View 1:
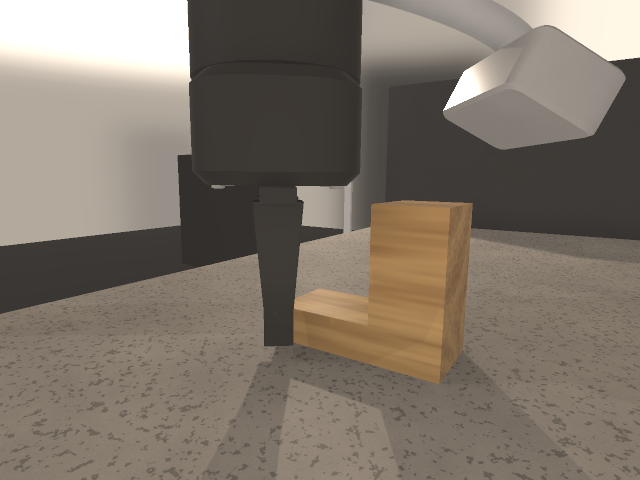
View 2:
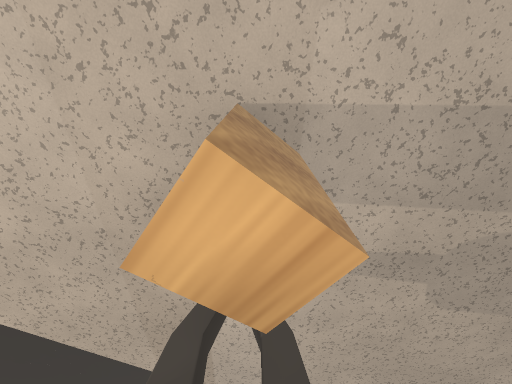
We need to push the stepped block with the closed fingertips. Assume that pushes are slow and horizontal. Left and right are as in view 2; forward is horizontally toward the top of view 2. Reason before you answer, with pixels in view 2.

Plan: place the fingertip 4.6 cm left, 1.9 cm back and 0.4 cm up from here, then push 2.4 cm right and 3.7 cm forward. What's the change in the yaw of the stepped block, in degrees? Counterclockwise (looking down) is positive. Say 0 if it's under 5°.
Center of mass: (231, 198)
Path: (164, 290) to (195, 241)
The line of the push goes through the center of mass.
That leaves almost no lever to turn it.
Answer: 0
